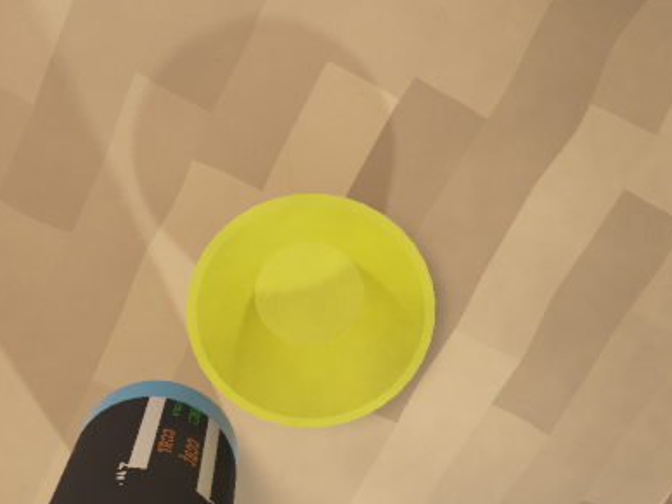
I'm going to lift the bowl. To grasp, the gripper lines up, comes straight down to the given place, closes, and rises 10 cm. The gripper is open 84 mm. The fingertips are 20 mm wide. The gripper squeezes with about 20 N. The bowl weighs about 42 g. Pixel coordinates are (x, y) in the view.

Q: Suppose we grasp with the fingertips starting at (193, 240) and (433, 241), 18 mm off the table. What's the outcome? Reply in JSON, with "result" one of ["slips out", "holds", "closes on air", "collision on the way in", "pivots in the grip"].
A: {"result": "holds"}
